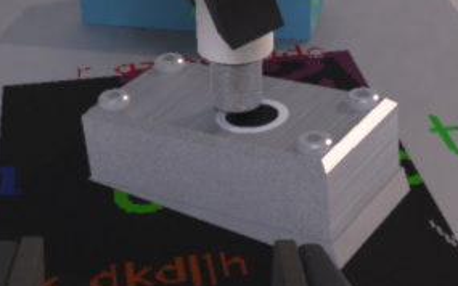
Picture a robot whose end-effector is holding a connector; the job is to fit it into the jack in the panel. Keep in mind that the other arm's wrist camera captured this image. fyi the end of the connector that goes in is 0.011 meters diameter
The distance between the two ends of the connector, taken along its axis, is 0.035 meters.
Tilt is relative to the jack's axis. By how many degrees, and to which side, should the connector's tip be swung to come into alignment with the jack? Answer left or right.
4 degrees, right
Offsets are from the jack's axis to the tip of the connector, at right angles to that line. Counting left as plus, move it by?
-3.1 mm
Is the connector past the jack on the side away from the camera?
Yes
